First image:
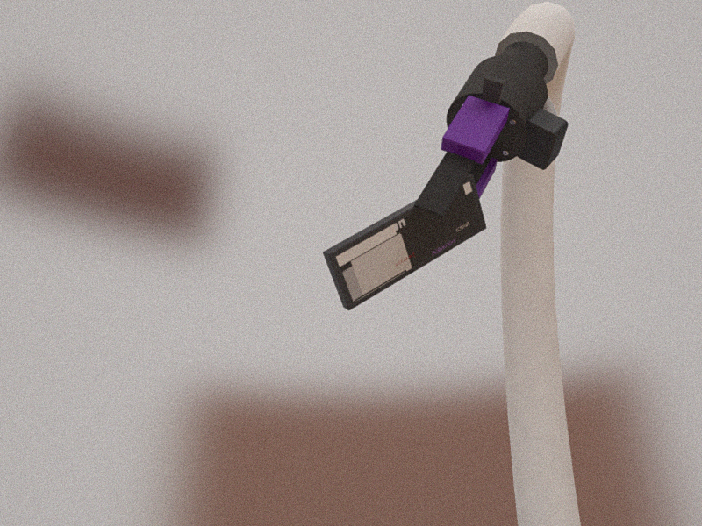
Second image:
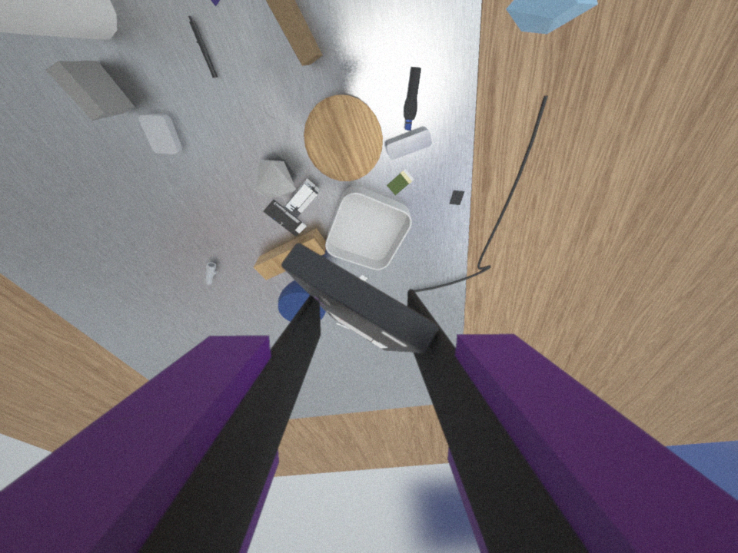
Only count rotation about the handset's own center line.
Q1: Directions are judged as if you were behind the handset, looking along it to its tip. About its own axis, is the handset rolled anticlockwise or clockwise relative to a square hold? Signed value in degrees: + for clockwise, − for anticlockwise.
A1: 31.6
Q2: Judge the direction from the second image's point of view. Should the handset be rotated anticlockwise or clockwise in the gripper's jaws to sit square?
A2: Anticlockwise
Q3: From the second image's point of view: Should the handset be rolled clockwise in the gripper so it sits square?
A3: No
